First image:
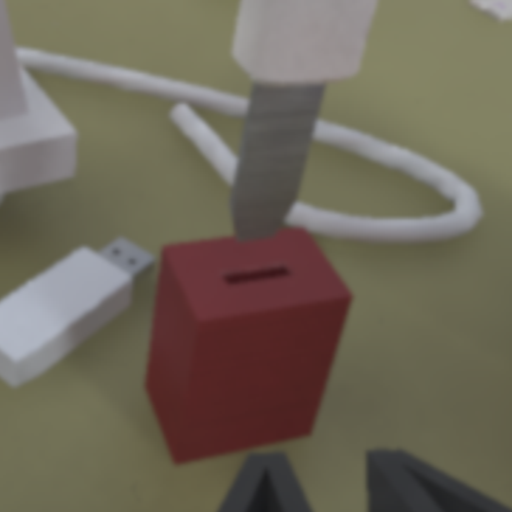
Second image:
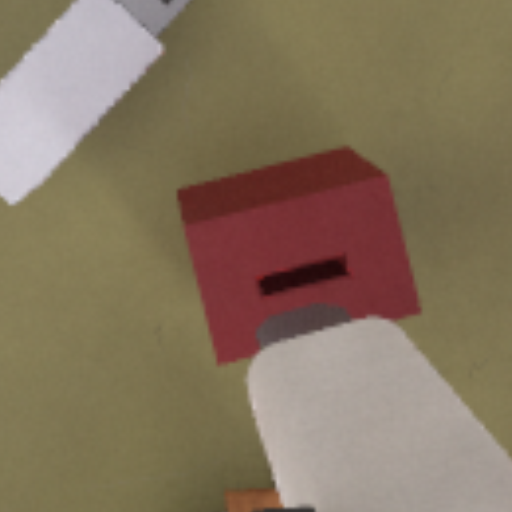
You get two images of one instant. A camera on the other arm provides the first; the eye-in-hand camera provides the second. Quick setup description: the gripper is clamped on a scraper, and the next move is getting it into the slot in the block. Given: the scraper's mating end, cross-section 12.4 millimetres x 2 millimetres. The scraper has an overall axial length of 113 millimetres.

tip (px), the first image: (255, 238)
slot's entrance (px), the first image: (257, 273)
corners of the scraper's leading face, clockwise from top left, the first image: (235, 238), (271, 233), (273, 237), (238, 242)
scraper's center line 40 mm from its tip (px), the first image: (299, 38)
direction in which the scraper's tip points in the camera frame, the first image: [-0.11, 0.82, 0.56]
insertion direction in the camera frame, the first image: [-0.10, 0.83, 0.56]
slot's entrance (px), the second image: (304, 276)
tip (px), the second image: (293, 312)
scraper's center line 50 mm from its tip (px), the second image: (353, 421)
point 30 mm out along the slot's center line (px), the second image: (332, 323)
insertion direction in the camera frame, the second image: [-0.03, -0.02, 1.00]
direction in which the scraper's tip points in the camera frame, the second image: [-0.05, -0.02, 1.00]
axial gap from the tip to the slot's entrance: 11 mm
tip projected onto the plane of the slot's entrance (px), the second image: (285, 296)
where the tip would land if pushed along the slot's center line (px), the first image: (245, 283)
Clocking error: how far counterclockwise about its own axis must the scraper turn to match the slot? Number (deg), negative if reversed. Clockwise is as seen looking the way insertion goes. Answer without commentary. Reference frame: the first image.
-1
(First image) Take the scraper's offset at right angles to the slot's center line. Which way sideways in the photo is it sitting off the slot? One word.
left
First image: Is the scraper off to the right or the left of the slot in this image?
The left
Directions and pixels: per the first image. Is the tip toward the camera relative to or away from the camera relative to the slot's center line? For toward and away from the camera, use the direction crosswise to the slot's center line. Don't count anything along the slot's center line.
toward
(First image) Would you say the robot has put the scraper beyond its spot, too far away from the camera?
No
